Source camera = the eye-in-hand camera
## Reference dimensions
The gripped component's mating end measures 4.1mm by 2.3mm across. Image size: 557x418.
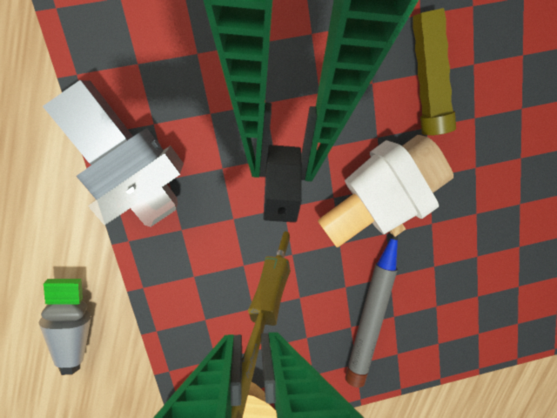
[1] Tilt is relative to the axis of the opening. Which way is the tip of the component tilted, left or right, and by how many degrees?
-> Right, 12 degrees

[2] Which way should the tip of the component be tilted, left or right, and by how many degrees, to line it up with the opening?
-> Left, 12 degrees

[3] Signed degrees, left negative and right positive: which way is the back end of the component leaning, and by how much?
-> -12°

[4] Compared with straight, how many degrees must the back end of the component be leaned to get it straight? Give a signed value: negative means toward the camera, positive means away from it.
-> +10°

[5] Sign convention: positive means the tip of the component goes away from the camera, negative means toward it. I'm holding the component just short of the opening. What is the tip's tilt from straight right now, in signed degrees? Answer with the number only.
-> 10

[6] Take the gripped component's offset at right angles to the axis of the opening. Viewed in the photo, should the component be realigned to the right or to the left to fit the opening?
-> Left

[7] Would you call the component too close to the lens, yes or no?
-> No

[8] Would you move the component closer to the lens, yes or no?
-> Yes

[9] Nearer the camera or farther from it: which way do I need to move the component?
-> Nearer the camera.
